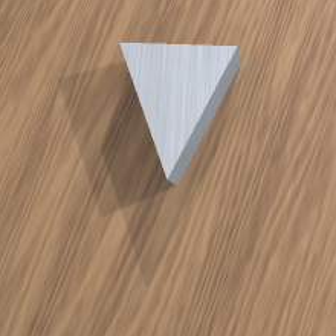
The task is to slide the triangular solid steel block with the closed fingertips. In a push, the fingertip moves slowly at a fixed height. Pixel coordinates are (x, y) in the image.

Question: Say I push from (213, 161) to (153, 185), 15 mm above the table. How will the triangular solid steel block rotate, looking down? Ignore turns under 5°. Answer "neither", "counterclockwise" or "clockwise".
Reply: clockwise

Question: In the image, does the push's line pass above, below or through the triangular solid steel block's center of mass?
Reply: Below it

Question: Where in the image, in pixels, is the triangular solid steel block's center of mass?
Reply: (179, 94)

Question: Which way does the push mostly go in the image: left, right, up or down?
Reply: left
